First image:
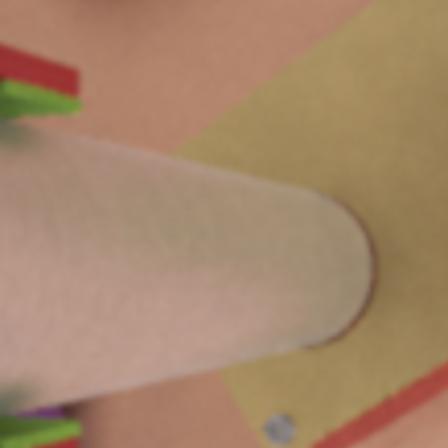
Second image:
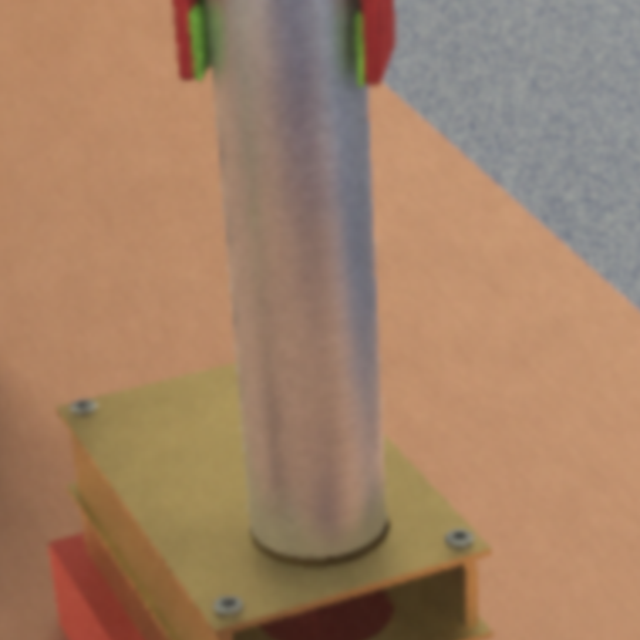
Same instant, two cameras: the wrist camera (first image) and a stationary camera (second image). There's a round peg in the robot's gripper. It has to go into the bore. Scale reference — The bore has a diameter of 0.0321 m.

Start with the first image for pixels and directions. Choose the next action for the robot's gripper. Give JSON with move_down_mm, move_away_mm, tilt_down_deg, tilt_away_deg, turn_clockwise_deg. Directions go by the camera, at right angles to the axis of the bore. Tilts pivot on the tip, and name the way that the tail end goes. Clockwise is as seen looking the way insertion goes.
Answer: {"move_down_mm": 0.3, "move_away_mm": 0.0, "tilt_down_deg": 0, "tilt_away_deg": 0, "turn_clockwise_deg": 0}
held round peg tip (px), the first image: (296, 268)
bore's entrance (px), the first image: (299, 269)
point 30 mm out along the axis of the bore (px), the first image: (249, 269)
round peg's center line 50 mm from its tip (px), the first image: (201, 267)
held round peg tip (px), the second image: (318, 519)
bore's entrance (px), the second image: (319, 528)
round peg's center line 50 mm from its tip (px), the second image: (306, 325)
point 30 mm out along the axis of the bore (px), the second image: (312, 414)
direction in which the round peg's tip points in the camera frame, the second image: [0.00, 0.84, 0.55]
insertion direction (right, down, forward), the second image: [0.00, 0.83, 0.55]
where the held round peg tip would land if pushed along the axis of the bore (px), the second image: (318, 527)
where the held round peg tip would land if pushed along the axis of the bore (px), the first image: (299, 268)
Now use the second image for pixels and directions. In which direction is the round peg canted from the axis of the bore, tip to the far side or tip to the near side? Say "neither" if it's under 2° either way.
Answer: neither
